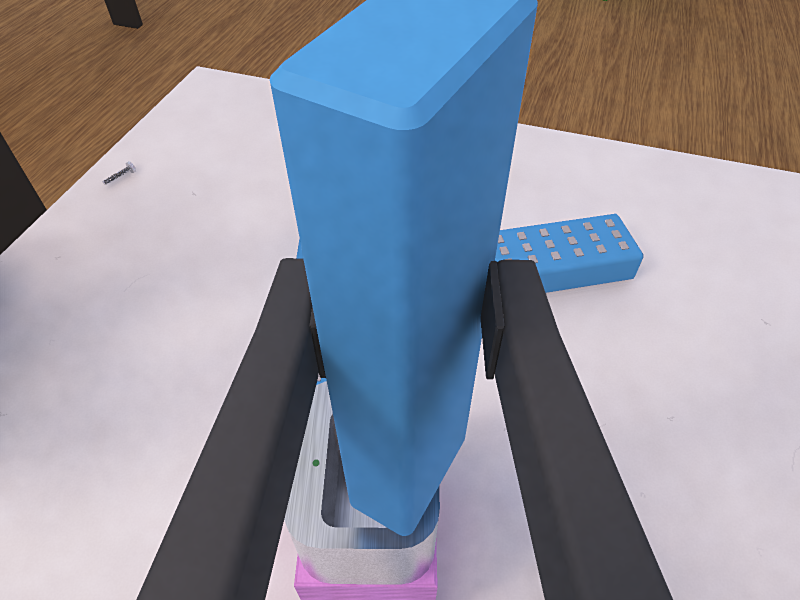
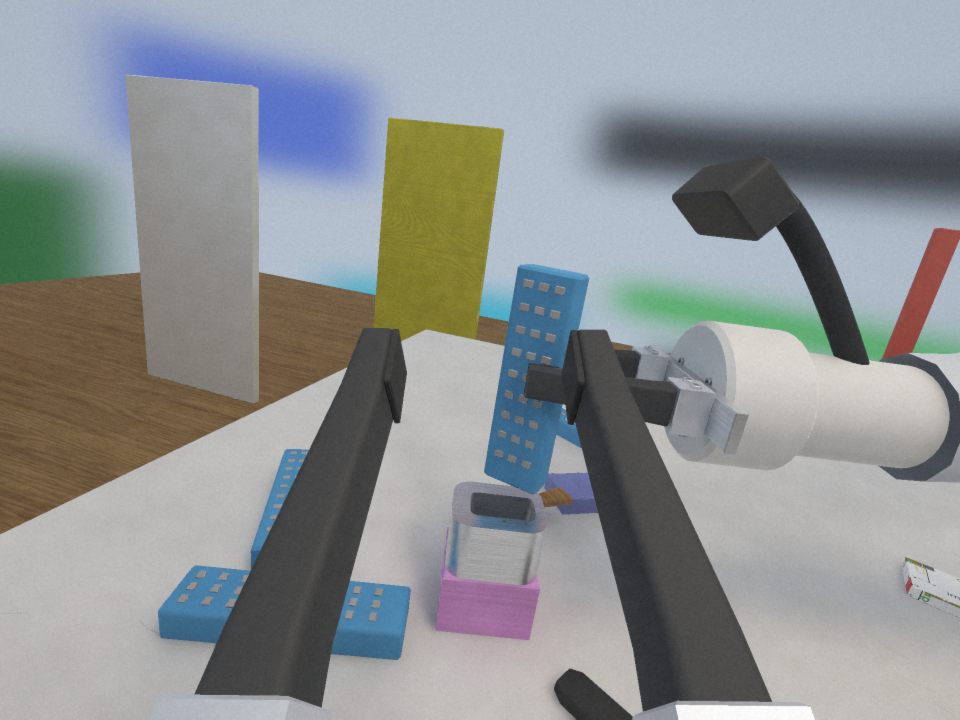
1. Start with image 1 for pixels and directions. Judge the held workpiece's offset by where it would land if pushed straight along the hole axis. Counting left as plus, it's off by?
-12.6 mm
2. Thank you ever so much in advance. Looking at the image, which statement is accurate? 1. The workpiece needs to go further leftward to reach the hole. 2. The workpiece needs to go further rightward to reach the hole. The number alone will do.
1
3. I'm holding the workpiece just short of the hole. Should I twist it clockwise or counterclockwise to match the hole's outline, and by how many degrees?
Counterclockwise, 29.5 degrees.
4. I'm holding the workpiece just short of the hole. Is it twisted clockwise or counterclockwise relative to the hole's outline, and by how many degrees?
Clockwise, 29.5 degrees.
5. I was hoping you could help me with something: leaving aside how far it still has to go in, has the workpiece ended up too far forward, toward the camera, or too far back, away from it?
forward
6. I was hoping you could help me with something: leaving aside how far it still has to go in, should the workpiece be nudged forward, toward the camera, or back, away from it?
back
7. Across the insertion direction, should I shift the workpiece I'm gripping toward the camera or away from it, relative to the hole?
I should shift it away from the camera.
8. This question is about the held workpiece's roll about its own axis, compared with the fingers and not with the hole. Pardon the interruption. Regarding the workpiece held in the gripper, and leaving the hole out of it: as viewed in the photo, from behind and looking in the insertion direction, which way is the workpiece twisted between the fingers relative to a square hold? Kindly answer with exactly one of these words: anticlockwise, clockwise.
clockwise
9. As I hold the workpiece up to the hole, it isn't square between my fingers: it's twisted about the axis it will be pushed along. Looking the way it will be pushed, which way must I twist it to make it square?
Counterclockwise
